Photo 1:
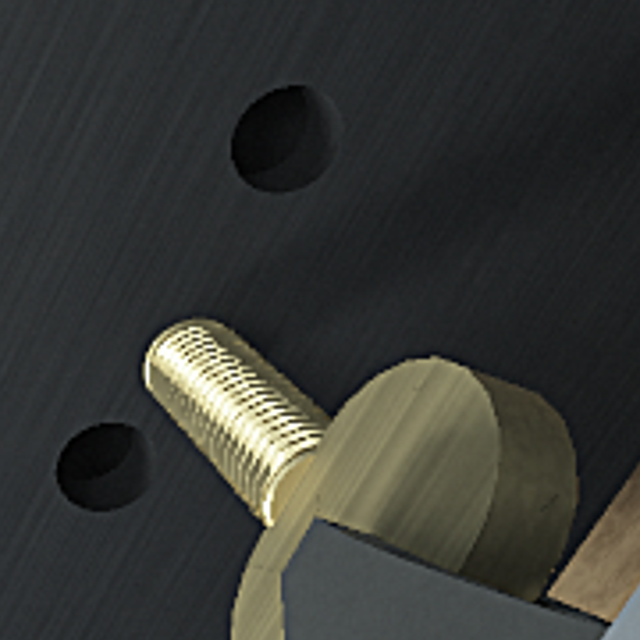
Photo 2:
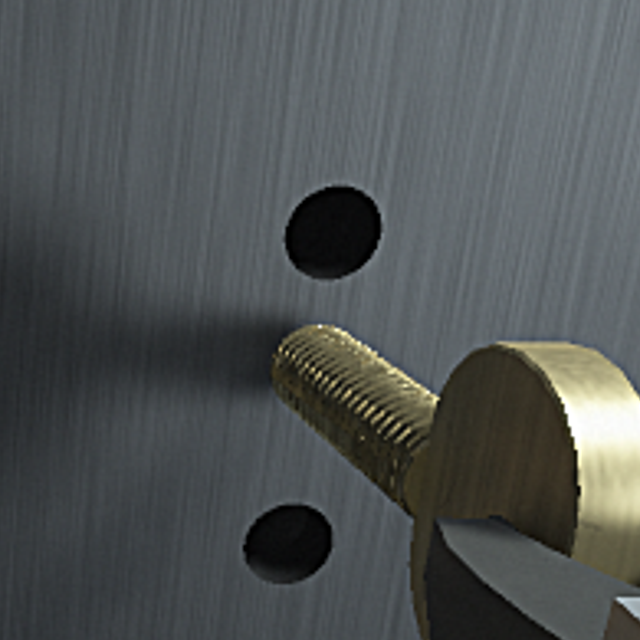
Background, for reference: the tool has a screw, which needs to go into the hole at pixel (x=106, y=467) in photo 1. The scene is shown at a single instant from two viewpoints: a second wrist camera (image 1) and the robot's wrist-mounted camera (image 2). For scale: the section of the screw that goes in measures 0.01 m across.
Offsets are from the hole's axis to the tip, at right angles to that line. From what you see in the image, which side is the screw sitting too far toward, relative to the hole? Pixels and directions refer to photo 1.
The right

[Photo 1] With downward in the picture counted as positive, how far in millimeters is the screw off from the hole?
-12.9 mm

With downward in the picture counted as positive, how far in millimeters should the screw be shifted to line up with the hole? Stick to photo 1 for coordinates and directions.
+12.9 mm
